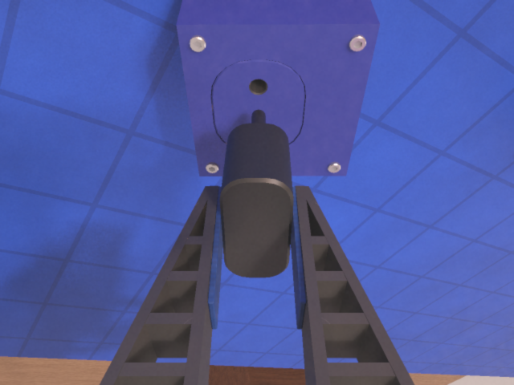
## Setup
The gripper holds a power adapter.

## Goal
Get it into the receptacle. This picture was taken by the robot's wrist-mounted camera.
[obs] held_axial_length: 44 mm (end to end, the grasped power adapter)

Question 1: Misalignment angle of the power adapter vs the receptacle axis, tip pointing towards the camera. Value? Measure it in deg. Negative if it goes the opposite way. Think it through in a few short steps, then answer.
Tip at (258, 140)
30 mm back along its center line: (257, 199)
If it were straight, that would be at (258, 212)
The difference has a component of 11.5 px towards the camera
At about 2.29 px/mm, that's 11.5 / 2.29 = 5.0 mm
Its back end leans asin(5.0 / 30) = 10° that way, so its tip points away from the camera
=> -10
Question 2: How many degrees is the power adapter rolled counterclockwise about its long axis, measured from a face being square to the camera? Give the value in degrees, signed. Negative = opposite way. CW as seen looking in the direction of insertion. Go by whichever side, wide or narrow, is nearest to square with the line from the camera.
+1
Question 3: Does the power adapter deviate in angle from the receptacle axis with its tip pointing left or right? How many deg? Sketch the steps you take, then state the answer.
Tip at (258, 140)
30 mm back along its center line: (257, 199)
If it were straight, that would be at (258, 212)
The difference has a component of 1.4 px left
At about 3.61 px/mm, that's 1.4 / 3.61 = 0.4 mm
Its back end leans asin(0.4 / 30) = 1° that way, so its tip points right
=> 1° right
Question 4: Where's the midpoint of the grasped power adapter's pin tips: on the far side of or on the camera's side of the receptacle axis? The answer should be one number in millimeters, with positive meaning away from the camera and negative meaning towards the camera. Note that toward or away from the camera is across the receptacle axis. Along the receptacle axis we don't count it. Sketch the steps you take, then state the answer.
Tip at (258, 140), receptacle at (258, 110)
Gap along the axis ≈ 10.1 mm
Pushed straight in, it lands at (258, 121)
Its miss has a component of 10.1 px away from the camera
Scale that way ≈ 2.34 px/mm
Offset = 10.1 / 2.34 = 4.3 mm
=> +4.3
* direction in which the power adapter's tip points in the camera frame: [0.01, -0.63, 0.78]
